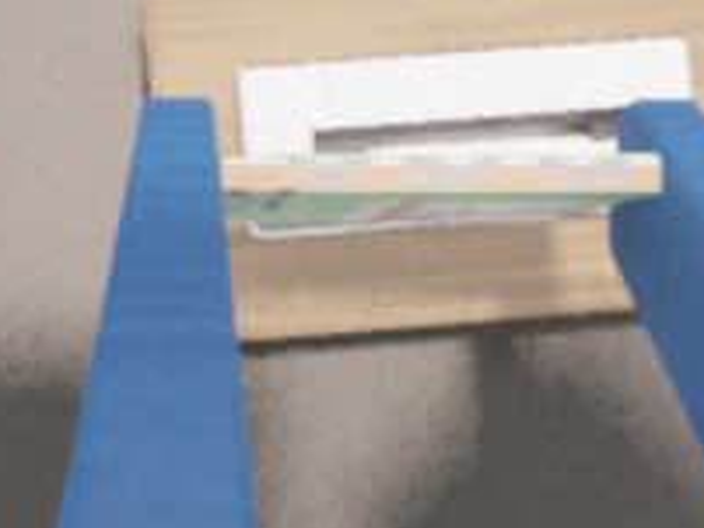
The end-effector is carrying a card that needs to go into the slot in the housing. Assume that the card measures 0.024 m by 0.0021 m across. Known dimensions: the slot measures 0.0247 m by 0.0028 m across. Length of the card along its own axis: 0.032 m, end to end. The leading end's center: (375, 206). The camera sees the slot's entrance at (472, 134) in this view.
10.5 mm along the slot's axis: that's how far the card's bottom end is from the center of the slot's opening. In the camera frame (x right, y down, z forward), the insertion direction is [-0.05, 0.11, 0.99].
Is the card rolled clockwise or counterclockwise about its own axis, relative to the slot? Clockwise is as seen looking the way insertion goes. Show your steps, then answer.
Across its leading end, its midline runs from (375, 192) to (375, 221)
Matched to the slot, that would run from (373, 192) to (376, 221)
So it's rolled about 4° clockwise
Answer: Clockwise
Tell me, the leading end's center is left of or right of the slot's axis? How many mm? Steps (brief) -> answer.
Leading end at (375, 206), slot at (472, 134)
Gap along the axis ≈ 10.5 mm
Pushed straight in, it lands at (358, 214)
Its miss has a component of 114.6 px left
Scale that way ≈ 13.03 px/mm
Offset = 114.6 / 13.03 = 8.8 mm
Answer: Left, 8.8 mm
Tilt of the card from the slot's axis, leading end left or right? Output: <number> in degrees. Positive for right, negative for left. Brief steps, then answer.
Leading end at (375, 206)
30 mm back along its center line: (436, 175)
If it were straight, that would be at (441, 175)
The difference has a component of 5.3 px left
At about 17.97 px/mm, that's 5.3 / 17.97 = 0.3 mm
Its tail end leans asin(0.3 / 30) = 1° that way, so its leading end points right
Answer: 1
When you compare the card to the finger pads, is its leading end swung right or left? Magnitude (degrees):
Right, 1 deg
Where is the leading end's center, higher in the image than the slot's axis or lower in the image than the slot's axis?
Lower
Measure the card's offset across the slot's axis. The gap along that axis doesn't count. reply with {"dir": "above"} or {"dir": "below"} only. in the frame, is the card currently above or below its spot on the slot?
{"dir": "below"}
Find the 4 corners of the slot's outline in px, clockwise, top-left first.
(310, 128), (628, 104), (632, 140), (313, 164)
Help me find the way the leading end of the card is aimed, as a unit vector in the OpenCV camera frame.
[-0.04, 0.11, 0.99]
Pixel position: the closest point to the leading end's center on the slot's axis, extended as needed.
(497, 120)
